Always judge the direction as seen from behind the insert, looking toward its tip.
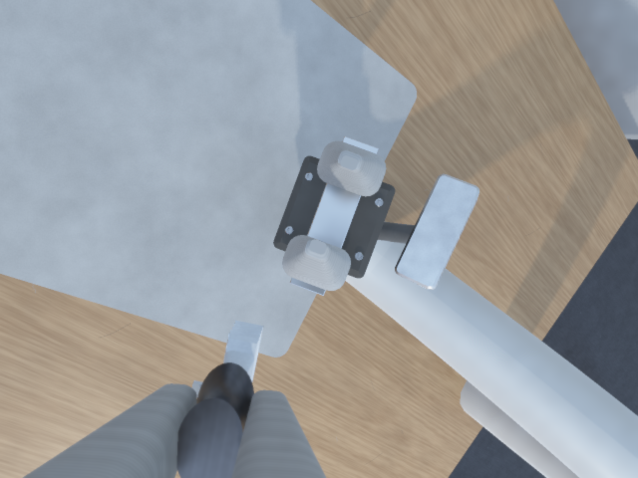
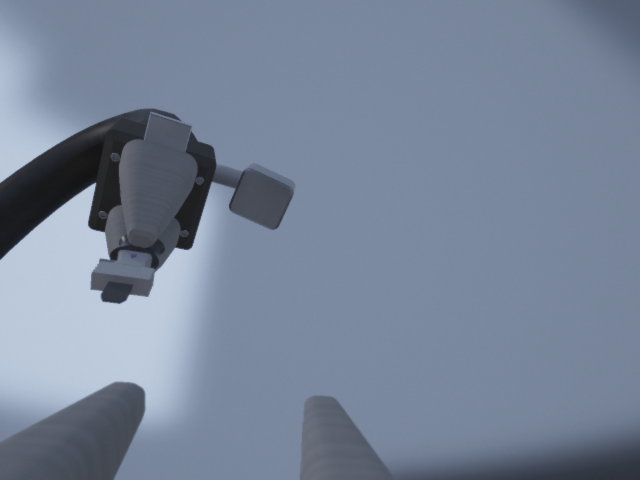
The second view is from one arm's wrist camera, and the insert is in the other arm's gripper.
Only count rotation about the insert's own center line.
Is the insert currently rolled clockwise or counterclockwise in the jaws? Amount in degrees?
Clockwise, 7°
